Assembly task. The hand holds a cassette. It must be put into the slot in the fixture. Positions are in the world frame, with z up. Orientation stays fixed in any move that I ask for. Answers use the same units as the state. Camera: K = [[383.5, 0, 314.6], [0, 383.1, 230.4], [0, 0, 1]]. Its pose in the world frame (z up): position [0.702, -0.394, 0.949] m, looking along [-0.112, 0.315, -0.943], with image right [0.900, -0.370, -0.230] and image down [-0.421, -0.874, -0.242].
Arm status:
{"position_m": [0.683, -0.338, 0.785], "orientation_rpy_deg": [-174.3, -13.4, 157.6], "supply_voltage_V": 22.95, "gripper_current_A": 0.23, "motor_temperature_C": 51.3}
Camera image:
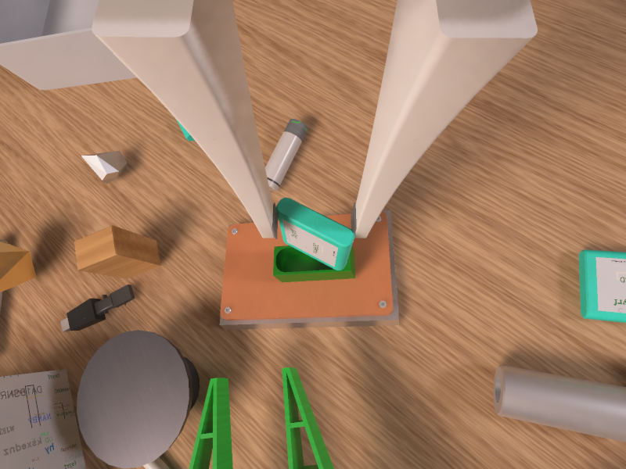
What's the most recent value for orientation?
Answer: [-174.3, -13.4, 157.6]
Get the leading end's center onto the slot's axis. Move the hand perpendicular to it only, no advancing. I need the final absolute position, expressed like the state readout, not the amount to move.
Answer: [0.678, -0.336, 0.785]
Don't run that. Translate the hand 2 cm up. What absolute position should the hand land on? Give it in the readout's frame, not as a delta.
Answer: [0.683, -0.338, 0.805]
